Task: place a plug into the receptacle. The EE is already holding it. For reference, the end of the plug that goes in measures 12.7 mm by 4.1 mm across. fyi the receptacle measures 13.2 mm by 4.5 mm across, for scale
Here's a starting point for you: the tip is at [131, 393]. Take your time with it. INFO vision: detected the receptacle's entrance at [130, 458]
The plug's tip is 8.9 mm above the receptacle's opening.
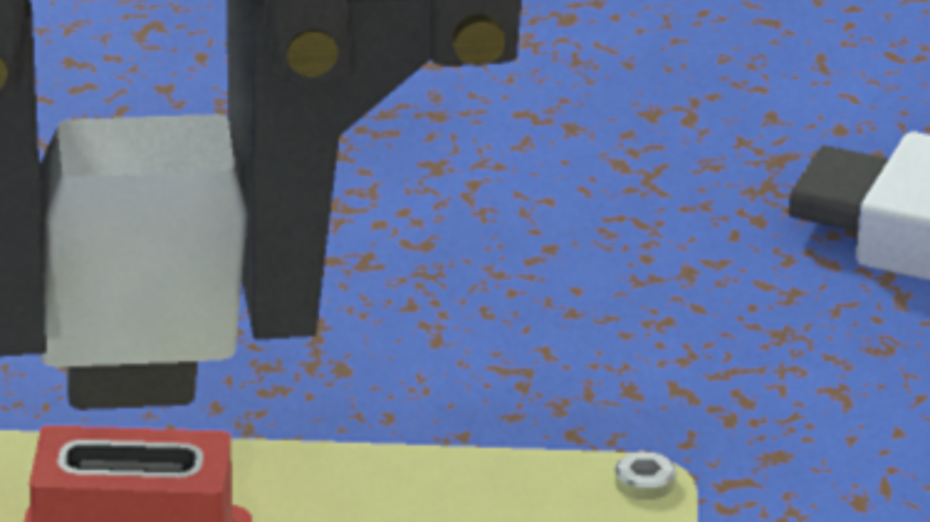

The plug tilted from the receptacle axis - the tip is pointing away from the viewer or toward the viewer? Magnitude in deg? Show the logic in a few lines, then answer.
If it were straight, the plug would be seen about 56° from end-on
It's seen about 39° from end-on
Its back end leans 56 - 39 = 17° toward the viewer, so its tip points away from the viewer
=> 17 deg away
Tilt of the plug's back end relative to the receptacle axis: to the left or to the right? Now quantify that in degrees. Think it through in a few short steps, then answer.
Tip at [131, 393]
30 mm back along its center line: [142, 191]
If it were straight, that would be at [120, 131]
The difference has a component of 19.6 px to the right
At about 10.63 px/mm, that's 19.6 / 10.63 = 1.8 mm
Its back end leans asin(1.8 / 30) = 3° that way, so its tip points to the left
=> 3 deg right
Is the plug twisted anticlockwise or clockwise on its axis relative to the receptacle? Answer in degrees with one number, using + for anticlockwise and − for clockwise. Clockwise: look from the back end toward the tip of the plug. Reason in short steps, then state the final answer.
Across its tip, its midline runs from [67, 396] to [194, 390]
Matched to the receptacle, that would run from [67, 386] to [194, 400]
So it's rolled about 11° anticlockwise
=> 11
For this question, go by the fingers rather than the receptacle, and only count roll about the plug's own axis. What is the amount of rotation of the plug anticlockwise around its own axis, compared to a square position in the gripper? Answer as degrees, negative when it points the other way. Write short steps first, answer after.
Across its tip, its midline runs from [67, 396] to [194, 390]
Square in the fingers, that would run from [67, 396] to [194, 390]
So it's rolled about 0°
=> 0
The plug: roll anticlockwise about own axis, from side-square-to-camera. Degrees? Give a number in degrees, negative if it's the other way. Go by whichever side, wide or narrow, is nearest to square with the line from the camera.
8
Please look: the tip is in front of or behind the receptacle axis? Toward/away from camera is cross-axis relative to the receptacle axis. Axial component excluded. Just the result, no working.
In front
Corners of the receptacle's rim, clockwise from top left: [68, 443], [198, 448], [193, 474], [63, 469]
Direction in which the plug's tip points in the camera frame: [-0.06, 0.58, 0.81]
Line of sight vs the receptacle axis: 55 deg
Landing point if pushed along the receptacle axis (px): [134, 467]
